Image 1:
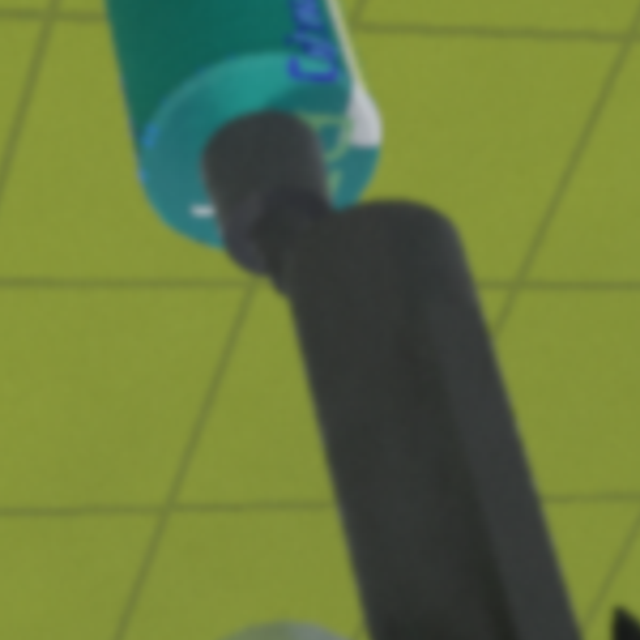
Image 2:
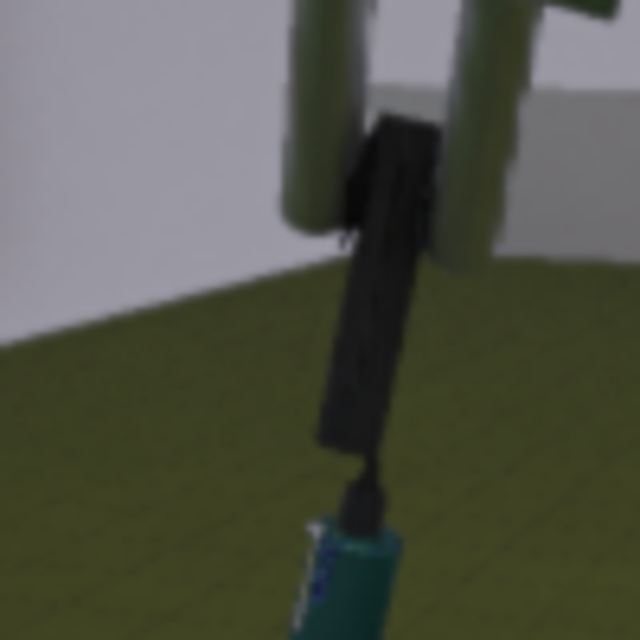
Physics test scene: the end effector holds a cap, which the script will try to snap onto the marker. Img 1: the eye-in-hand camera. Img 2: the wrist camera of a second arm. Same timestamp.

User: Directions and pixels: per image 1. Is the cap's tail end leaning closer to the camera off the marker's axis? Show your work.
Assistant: Leading end at (371, 260)
20 mm back along its center line: (437, 503)
If it were straight, that would be at (435, 475)
The difference has a component of 29.7 px farther from the camera
At about 12.47 px/mm, that's 29.7 / 12.47 = 2.4 mm
Its tail end leans asin(2.4 / 20) = 7° that way, so its leading end points closer to the camera
Final answer: no
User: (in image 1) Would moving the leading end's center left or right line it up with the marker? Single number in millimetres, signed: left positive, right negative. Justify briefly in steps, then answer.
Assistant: Leading end at (371, 260), marker at (293, 283)
Gap along the axis ≈ 1.5 mm
Pushed straight on, it lands at (367, 245)
Its miss has a component of 81.2 px right
Scale that way ≈ 16.08 px/mm
Offset = 81.2 / 16.08 = 5.0 mm
Final answer: +5.0
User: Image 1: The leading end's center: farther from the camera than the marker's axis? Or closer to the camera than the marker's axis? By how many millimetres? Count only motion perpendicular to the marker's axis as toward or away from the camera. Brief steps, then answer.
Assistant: Image 1: leading end at (371, 260), marker at (293, 283)
Image 2: leading end at (347, 448), marker at (373, 459)
Let g be the gap along the axis, d the offset away from image 1's camera, and s the offset to the right in image 1
s ≈ 5.1 mm
In image 1 it looks -0.2 mm out along the axis: 0.64 g + 0.77 d - 0.02 s = -0.2
In image 2 it looks 0.8 mm out along the axis: 0.96 g + 0.29 d - 0.06 s = 0.8
Solving: g = 1.6 mm, d = -1.4 mm
Final answer: closer, 1.4 mm
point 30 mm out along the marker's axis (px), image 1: (380, 618)
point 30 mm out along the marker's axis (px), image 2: (410, 287)
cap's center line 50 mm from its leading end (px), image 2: (407, 149)
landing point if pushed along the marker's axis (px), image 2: (345, 457)
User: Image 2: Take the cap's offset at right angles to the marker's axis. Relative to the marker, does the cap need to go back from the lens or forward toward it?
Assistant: Back from the lens, 2.3 mm.
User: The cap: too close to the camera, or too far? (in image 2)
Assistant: Too close
